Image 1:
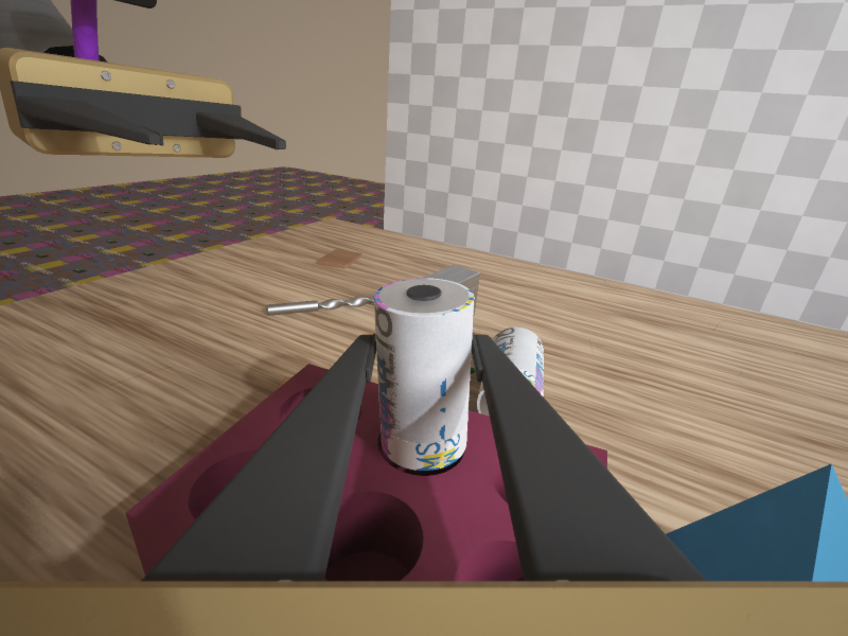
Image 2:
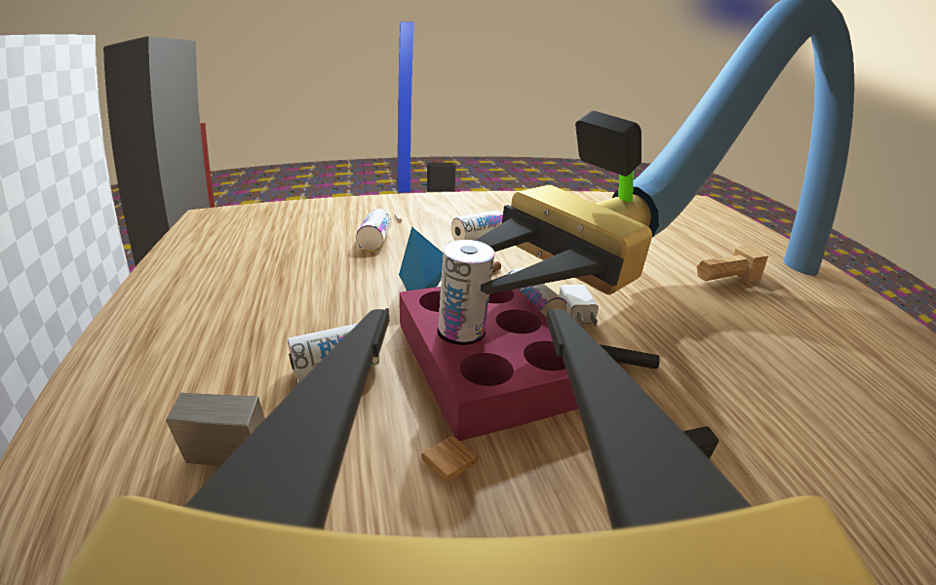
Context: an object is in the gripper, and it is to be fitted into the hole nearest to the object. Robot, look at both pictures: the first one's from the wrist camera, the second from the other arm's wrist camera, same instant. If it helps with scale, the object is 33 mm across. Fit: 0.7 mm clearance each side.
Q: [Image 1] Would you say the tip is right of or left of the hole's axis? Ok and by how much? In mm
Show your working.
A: Tip at (423,440), hole at (421,442)
Gap along the axis ≈ 2.1 mm
Pushed straight in, it lands at (423,444)
Its miss has a component of 2.2 px right
Scale that way ≈ 2.55 px/mm
Offset = 2.2 / 2.55 = 0.9 mm
Answer: right, 0.9 mm
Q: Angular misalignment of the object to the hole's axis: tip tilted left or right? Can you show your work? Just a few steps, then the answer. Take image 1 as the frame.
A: Tip at (423,440)
50 mm back along its center line: (423,324)
If it were straight, that would be at (434,325)
The difference has a component of 10.8 px left
At about 2.94 px/mm, that's 10.8 / 2.94 = 3.7 mm
Its back end leans asin(3.7 / 50) = 4° that way, so its tip points right
Answer: right
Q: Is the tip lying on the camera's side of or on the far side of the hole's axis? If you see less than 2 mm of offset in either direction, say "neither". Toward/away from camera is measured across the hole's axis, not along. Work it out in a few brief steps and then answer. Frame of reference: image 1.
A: Image 1: tip at (423,440), hole at (421,442)
Image 2: tip at (461,327), hole at (461,331)
Let g be the gap along the axis, d the offset away from image 1's camera, and s the offset to the right in image 1
s ≈ 0.9 mm
In image 1 it looks 1.0 mm out along the axis: 0.75 g + 0.66 d = 1.0
In image 2 it looks 2.5 mm out along the axis: 0.84 g - 0.35 d + 0.42 s = 2.5
Solving: g = 2.1 mm, d = -0.9 mm
Answer: neither
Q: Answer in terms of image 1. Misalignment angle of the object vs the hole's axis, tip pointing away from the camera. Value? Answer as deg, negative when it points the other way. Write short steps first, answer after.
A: If it were straight, the object would be seen about 49° from end-on
It's seen about 49° from end-on
Its back end leans 49 - 49 = 0°
Answer: 0
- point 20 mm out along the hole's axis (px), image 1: (425,401)
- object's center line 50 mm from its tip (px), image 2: (467,265)
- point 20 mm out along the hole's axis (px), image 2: (462,306)
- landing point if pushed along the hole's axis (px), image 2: (461,330)
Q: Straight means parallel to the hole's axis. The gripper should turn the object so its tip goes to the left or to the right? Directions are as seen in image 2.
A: So the tip goes to the right.
